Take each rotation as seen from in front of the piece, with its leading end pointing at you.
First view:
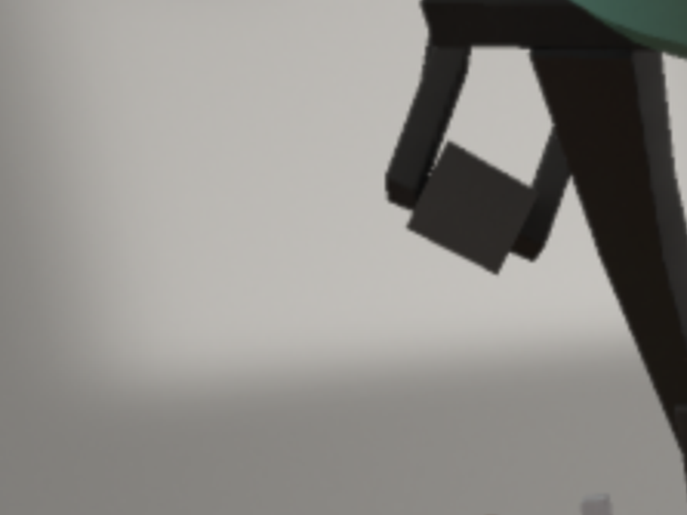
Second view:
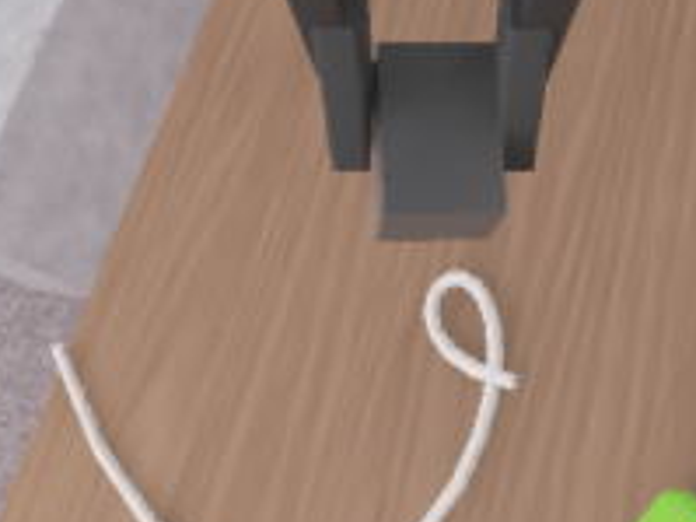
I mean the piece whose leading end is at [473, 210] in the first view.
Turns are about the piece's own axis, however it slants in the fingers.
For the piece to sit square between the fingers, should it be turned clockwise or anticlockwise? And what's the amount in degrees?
anticlockwise, 6°
